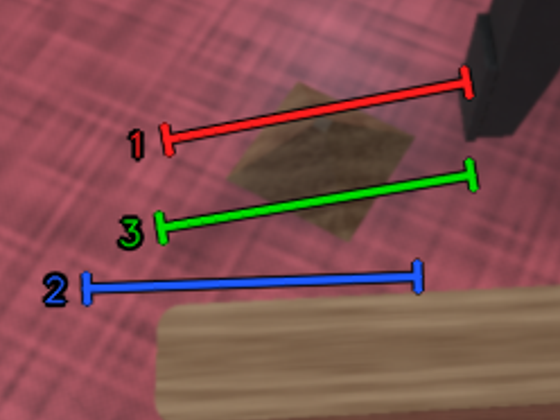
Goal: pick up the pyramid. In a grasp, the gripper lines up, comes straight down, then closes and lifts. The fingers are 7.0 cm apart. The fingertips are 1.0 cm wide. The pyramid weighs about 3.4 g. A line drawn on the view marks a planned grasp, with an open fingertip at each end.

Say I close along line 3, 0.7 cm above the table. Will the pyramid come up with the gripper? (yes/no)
no
